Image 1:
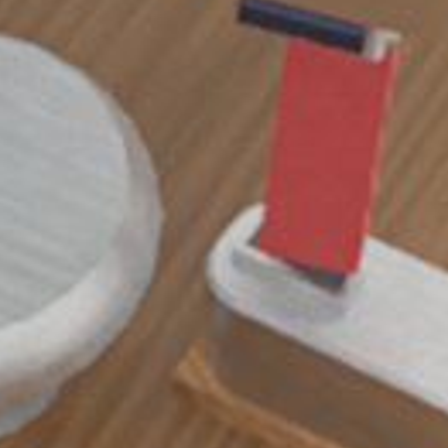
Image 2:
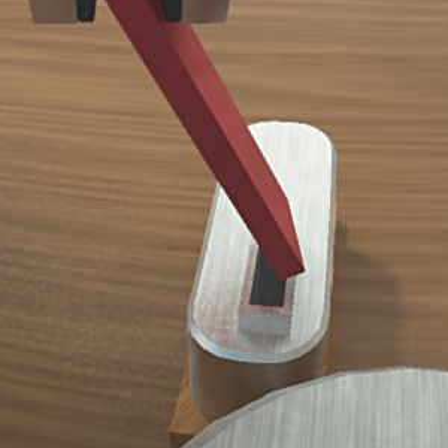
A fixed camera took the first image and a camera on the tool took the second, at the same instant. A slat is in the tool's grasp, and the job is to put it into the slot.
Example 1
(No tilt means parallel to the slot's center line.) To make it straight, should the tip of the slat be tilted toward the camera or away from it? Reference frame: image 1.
The tip should be tilted 22° away from the camera.
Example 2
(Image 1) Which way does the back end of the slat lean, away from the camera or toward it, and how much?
Away from the camera, 22 degrees.
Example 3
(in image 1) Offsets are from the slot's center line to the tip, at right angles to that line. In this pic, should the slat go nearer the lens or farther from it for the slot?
Farther
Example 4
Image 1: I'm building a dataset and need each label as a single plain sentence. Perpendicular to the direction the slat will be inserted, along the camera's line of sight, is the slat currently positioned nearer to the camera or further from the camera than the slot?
It is positioned nearer to the camera.
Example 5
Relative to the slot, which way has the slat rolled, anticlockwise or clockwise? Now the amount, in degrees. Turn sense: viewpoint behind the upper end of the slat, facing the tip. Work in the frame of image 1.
anticlockwise, 14 degrees
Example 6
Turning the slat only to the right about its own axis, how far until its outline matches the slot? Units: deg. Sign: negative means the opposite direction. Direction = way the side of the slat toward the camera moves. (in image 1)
-14
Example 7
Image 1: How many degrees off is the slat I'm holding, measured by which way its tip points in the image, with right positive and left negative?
-6°
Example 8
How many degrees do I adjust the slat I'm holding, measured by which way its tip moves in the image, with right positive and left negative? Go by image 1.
6°
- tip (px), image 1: (309, 257)
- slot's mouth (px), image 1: (299, 255)
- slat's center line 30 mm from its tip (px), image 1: (333, 100)
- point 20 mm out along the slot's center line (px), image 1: (302, 183)
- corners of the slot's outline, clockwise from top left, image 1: (260, 221), (356, 266), (339, 289), (243, 244)
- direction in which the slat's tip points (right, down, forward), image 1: [-0.08, 0.79, 0.60]
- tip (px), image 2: (285, 239)
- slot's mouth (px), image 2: (271, 263)
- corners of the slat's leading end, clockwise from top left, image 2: (266, 209), (288, 200), (306, 272), (281, 281)
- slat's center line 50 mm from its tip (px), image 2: (152, 13)
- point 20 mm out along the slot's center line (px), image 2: (276, 180)
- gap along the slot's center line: 3 mm
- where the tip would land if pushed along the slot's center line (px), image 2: (284, 252)
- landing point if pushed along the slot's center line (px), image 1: (308, 270)
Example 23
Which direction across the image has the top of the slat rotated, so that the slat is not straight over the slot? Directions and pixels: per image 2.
Left
